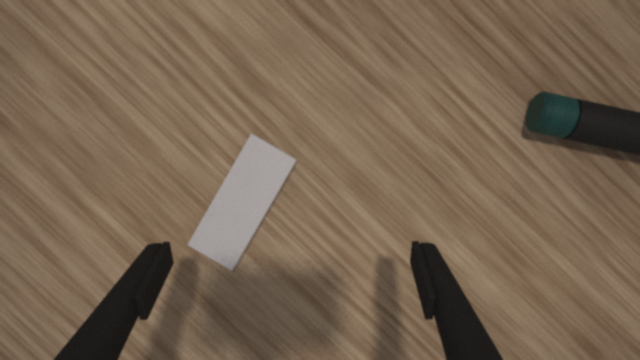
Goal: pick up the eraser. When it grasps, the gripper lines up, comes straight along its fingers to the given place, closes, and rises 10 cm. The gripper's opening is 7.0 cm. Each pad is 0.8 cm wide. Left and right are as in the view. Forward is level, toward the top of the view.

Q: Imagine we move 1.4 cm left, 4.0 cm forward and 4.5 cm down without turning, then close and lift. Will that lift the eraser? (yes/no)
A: no

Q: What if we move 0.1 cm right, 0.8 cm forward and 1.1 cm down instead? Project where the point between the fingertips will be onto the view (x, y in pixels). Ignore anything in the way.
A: [297, 219]
